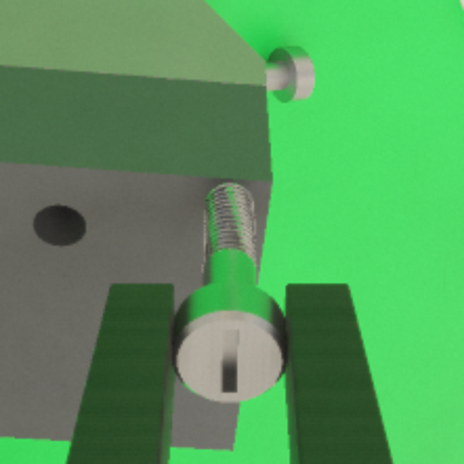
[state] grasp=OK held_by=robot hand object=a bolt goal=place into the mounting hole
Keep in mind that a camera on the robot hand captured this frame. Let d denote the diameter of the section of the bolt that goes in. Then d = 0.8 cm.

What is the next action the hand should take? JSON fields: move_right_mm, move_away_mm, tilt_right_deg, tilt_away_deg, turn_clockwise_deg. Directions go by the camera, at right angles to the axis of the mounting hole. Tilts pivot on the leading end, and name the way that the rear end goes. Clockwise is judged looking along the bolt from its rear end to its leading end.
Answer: {"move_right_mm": -27.3, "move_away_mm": 9.4, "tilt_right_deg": 1, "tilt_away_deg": 6, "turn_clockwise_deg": 0}
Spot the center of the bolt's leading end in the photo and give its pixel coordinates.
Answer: (229, 202)
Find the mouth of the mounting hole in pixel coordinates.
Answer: (59, 225)
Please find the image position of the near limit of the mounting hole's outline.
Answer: (60, 205)
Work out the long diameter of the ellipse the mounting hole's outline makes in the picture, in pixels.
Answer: 54 px
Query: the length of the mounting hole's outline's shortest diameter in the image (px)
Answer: 41 px
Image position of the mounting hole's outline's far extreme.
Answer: (58, 246)
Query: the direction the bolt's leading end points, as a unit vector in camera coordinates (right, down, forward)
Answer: [0.00, -0.37, 0.93]
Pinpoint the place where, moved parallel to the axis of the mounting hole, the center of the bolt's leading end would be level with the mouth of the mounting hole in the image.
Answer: (229, 196)
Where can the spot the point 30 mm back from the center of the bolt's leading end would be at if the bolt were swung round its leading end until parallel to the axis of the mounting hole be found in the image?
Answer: (231, 349)
